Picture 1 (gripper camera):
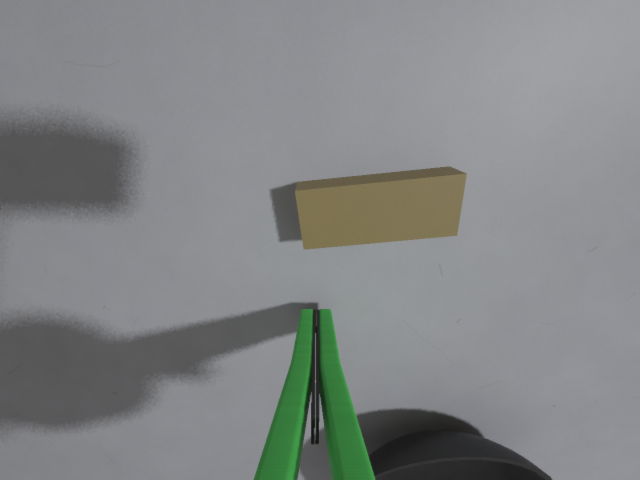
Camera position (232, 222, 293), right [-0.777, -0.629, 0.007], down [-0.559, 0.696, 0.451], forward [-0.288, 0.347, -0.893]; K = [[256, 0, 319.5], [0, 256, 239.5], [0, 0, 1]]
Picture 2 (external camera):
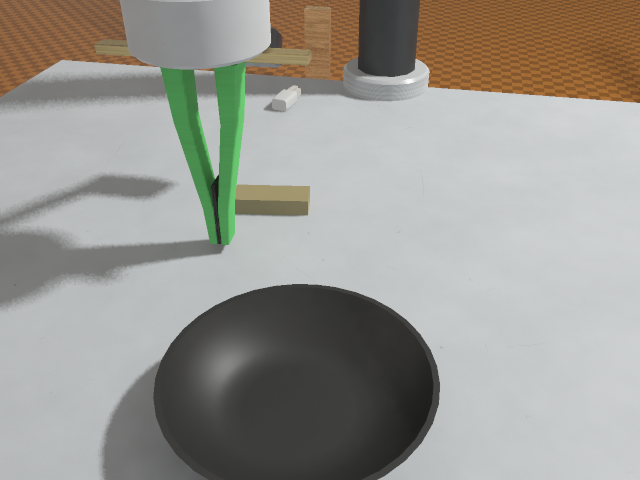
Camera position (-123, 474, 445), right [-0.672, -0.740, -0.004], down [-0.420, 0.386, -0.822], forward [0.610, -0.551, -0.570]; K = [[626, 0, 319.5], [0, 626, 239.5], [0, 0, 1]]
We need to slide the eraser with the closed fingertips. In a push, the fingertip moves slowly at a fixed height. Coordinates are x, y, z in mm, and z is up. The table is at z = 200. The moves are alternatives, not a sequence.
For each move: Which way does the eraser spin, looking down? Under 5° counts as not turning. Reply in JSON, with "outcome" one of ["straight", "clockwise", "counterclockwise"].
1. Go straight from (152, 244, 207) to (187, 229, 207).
{"outcome": "counterclockwise"}
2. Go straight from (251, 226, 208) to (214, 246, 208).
{"outcome": "counterclockwise"}
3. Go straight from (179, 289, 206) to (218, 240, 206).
{"outcome": "clockwise"}
